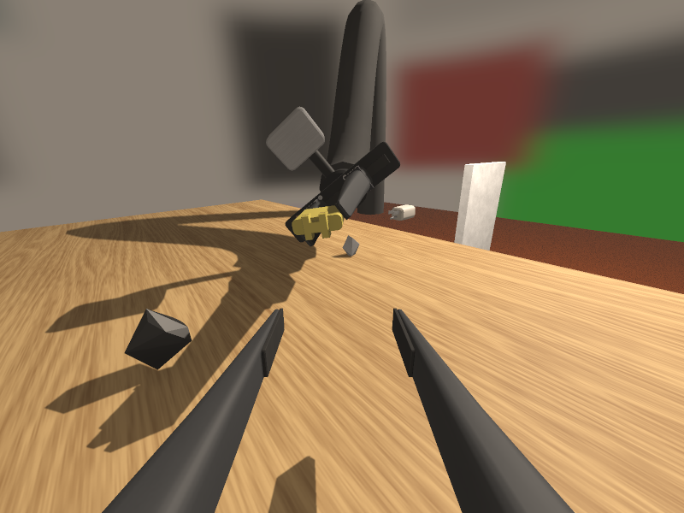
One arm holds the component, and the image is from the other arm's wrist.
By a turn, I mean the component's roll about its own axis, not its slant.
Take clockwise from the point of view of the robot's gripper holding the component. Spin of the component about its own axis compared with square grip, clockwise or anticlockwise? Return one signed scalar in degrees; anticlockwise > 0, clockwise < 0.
+30.0

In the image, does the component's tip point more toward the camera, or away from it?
toward

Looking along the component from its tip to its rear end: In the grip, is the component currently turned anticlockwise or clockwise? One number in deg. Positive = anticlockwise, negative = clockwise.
-30.0

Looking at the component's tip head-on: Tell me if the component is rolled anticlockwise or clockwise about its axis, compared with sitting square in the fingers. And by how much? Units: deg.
30.0 degrees clockwise
